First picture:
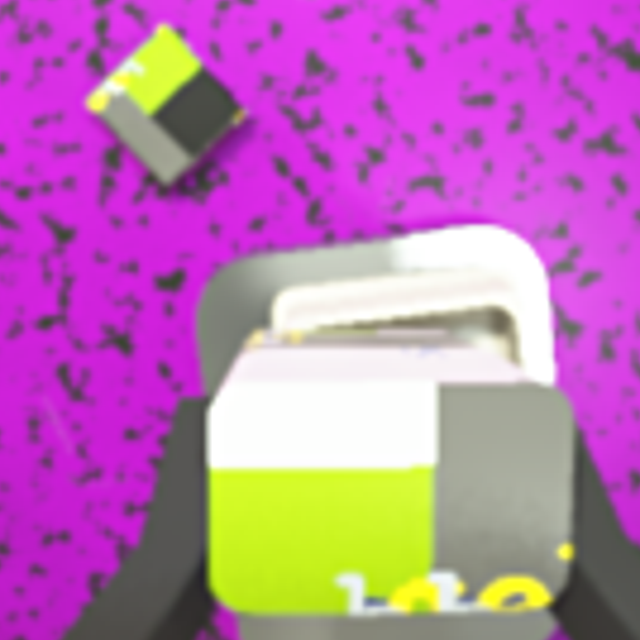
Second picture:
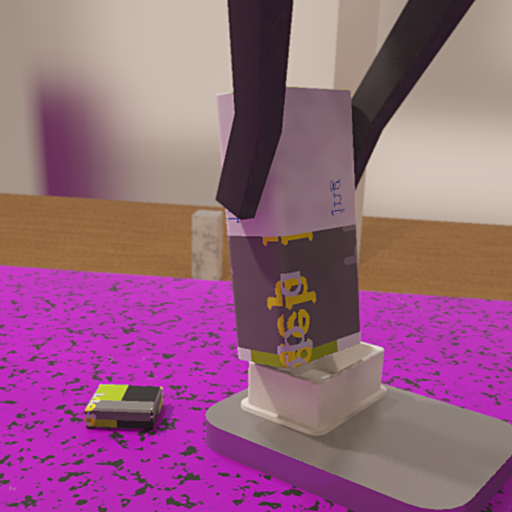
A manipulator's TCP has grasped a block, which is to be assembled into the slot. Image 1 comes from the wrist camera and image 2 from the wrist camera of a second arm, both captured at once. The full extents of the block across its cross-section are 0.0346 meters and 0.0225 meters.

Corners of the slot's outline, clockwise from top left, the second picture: [252, 360], [318, 331], [380, 348], [319, 381]
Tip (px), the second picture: [301, 349]
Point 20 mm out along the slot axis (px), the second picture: [323, 292]
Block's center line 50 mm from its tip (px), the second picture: [290, 178]
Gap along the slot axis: 4.3 mm
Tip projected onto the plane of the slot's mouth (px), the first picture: [351, 393]
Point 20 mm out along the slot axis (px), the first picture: [426, 423]
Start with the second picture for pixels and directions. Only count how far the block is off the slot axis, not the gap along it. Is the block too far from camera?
No
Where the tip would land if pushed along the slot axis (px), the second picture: [300, 363]
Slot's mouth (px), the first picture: [413, 386]
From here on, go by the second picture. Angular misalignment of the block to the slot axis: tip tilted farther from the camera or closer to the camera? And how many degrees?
Closer, 6°
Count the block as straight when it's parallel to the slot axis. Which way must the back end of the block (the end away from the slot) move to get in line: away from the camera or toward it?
Toward it
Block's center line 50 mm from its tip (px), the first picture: [375, 458]
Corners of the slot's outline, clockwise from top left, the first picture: [292, 328], [516, 299], [528, 441], [310, 469]
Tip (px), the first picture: [352, 401]
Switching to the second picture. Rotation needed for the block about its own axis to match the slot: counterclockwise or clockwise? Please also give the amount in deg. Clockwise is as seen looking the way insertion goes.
Counterclockwise, 7°
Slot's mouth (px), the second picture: [319, 354]
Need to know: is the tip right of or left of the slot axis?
Left
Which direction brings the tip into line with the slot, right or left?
Right
